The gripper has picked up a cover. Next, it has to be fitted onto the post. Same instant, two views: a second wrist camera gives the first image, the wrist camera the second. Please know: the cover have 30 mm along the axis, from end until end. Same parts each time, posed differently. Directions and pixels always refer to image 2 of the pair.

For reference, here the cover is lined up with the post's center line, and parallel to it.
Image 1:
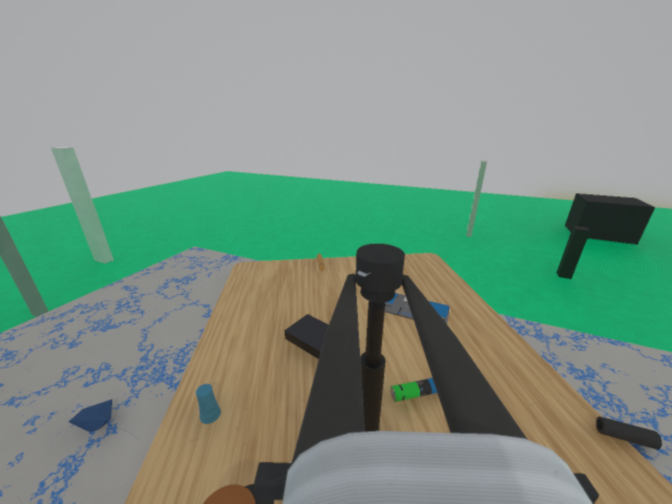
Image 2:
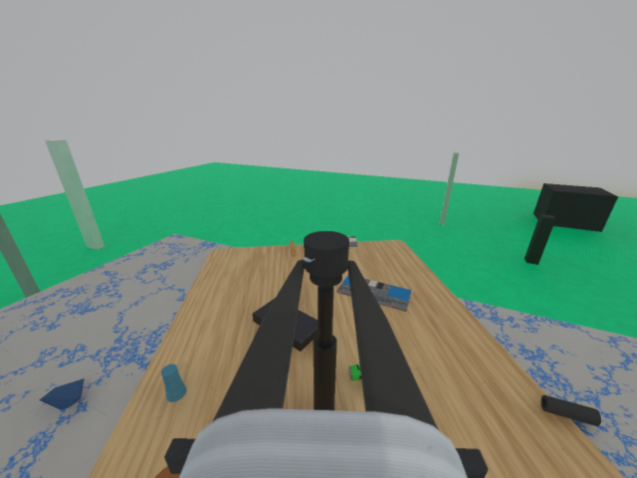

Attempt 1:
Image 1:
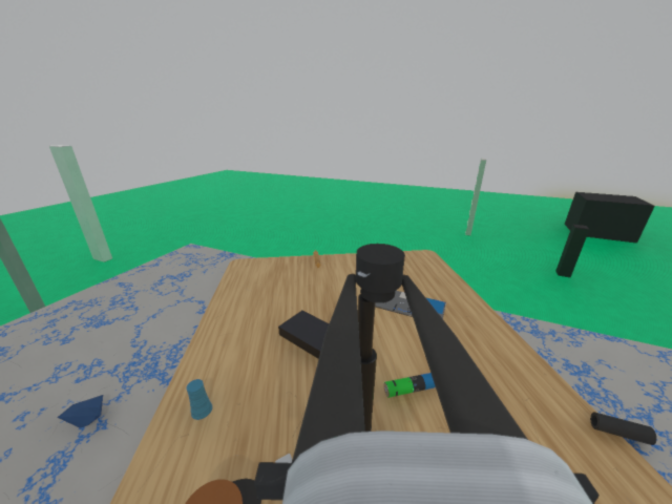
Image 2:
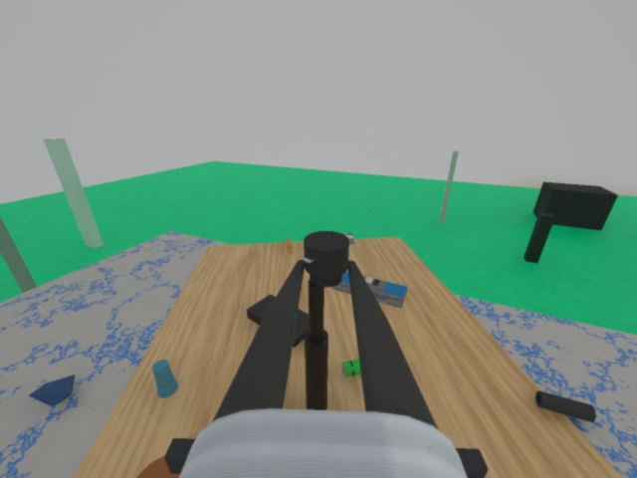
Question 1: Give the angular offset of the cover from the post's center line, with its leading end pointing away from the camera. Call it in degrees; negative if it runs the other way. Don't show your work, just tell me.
1
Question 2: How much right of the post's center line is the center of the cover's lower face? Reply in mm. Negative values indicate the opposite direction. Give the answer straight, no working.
7.0
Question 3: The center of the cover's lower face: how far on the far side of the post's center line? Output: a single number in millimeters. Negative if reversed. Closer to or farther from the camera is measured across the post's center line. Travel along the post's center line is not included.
0.6
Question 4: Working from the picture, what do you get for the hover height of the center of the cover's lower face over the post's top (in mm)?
2.6 mm
